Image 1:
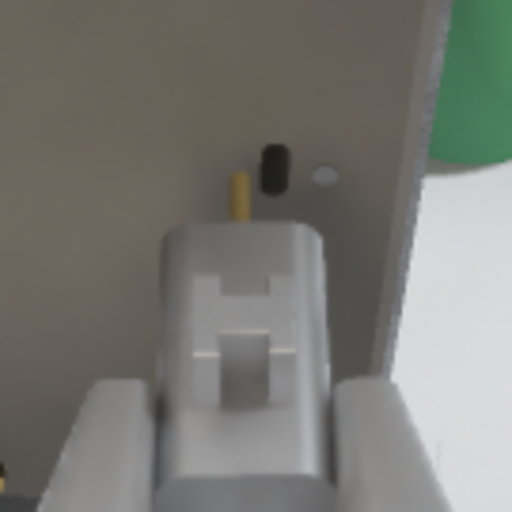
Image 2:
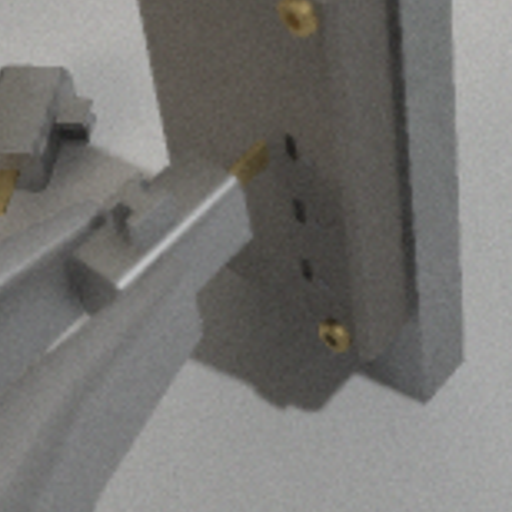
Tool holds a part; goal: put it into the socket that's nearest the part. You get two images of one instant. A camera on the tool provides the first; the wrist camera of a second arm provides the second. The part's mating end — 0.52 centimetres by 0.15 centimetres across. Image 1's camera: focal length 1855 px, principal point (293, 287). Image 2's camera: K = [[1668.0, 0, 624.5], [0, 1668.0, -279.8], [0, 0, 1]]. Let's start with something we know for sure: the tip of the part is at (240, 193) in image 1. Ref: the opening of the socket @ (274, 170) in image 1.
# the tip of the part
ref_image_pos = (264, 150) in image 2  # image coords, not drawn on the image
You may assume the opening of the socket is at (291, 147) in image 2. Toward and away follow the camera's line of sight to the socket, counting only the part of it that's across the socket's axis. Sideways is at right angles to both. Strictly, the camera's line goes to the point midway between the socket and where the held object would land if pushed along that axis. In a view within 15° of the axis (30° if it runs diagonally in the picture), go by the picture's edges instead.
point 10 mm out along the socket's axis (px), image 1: (276, 266)
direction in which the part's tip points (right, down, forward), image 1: [-0.03, -0.76, 0.65]
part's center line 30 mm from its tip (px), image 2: (109, 296)
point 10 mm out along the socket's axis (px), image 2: (242, 192)
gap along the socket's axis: 3 mm
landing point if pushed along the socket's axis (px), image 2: (277, 139)
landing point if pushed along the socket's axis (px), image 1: (240, 168)
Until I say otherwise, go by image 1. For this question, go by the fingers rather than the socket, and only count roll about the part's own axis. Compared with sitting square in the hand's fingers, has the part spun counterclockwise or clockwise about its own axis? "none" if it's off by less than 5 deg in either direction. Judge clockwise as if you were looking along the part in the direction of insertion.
none
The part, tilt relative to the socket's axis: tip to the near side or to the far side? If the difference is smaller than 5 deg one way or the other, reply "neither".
neither
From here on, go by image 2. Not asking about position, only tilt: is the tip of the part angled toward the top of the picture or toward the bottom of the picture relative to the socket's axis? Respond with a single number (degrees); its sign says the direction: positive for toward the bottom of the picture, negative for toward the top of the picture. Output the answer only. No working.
-0.8
